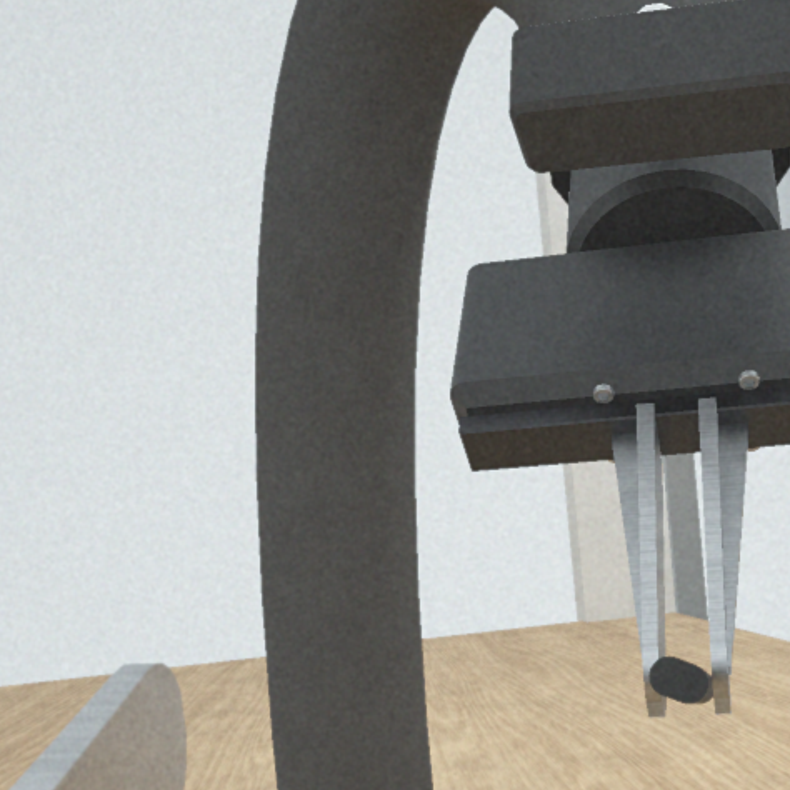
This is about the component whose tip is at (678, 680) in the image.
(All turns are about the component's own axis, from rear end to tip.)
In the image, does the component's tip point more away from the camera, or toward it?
Toward

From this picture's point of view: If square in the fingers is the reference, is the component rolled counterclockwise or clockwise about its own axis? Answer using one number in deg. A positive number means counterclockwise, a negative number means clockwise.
-24

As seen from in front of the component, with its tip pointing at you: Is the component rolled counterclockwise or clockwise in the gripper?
Clockwise

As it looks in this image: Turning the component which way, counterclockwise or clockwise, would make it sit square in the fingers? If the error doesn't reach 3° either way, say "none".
Counterclockwise

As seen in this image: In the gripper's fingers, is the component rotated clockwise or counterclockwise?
Clockwise
